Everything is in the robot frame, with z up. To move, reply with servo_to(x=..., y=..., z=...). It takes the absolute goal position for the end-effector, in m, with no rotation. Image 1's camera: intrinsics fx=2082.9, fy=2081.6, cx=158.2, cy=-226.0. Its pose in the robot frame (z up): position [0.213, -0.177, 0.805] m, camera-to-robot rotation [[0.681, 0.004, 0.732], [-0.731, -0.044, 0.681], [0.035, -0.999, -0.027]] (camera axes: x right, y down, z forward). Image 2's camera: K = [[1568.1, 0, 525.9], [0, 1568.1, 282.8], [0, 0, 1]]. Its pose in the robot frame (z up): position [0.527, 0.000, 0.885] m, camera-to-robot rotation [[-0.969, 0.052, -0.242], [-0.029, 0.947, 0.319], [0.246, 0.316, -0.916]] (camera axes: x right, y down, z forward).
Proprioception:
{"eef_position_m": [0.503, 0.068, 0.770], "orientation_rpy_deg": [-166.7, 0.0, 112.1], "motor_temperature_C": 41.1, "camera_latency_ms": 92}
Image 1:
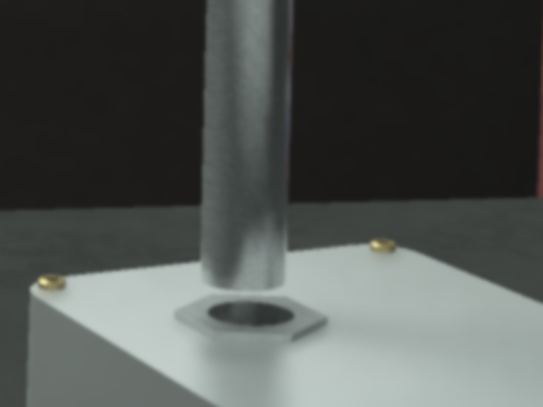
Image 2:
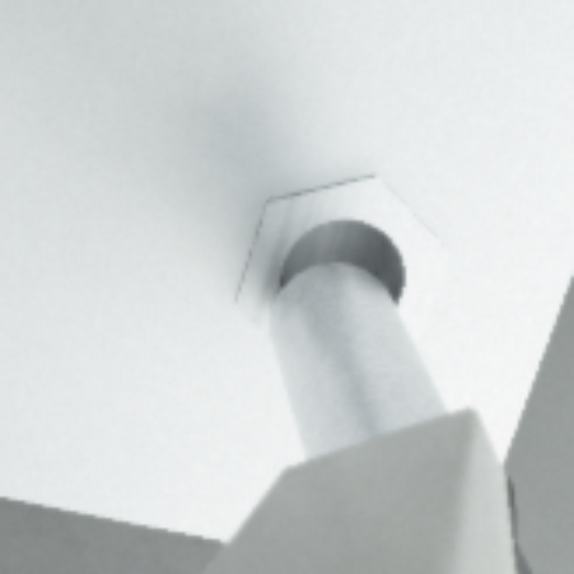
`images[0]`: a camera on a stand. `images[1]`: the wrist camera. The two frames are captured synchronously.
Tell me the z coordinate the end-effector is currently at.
0.770
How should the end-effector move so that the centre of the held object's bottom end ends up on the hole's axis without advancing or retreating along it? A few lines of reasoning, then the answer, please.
Now at [0.503, 0.068, 0.770]
Move by [-0.002, -0.004, 0.000]
x: 0.503 - 0.002 = 0.501
y: 0.068 - 0.004 = 0.064
z: 0.770 + 0.000 = 0.770
So: servo_to(x=0.501, y=0.064, z=0.770)
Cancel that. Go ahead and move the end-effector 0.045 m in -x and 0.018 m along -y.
servo_to(x=0.458, y=0.050, z=0.770)
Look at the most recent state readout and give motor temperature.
41.1 C
